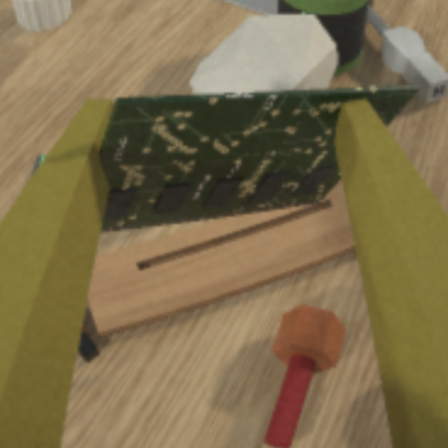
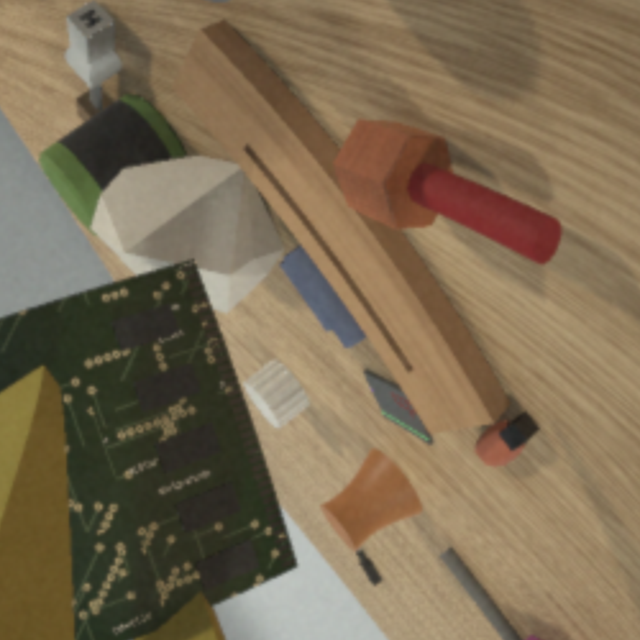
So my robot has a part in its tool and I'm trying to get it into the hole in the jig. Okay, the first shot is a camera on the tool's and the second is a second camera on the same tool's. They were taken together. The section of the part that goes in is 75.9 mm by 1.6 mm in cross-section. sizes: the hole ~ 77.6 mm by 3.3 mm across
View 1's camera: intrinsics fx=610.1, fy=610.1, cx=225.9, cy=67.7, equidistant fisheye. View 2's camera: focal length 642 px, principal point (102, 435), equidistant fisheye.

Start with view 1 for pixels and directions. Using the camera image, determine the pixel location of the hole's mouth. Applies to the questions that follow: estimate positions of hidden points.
(238, 235)
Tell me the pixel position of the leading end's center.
(207, 217)
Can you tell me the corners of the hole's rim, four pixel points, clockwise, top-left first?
(136, 262), (329, 198), (333, 206), (138, 270)
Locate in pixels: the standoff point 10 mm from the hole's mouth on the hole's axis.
(240, 225)
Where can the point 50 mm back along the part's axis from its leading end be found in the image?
(277, 112)
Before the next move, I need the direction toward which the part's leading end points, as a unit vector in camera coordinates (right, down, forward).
[-0.33, 0.65, 0.69]
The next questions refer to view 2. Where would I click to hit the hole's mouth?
(332, 256)
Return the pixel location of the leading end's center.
(249, 414)
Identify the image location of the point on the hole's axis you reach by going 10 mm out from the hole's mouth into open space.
(308, 274)
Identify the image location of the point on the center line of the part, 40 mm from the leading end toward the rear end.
(86, 475)
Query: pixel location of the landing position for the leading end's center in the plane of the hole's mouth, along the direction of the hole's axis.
(386, 299)
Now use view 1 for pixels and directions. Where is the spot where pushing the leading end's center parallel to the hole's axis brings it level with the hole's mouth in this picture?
(202, 270)
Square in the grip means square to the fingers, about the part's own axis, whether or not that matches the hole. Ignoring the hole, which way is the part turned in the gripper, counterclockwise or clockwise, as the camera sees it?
It's turned counterclockwise in the gripper.
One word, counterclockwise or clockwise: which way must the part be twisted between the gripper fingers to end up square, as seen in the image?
clockwise
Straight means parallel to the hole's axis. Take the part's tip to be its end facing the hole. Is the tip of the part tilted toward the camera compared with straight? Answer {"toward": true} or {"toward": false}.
{"toward": true}
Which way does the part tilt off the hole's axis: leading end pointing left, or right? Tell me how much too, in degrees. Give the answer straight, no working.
Left, 14.2°
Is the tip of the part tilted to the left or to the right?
The tip is tilted to the left.
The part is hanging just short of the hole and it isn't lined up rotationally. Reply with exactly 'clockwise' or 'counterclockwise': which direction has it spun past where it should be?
clockwise
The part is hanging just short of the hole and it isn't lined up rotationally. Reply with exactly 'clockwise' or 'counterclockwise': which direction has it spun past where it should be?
clockwise
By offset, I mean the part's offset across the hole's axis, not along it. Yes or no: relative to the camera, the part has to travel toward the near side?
No
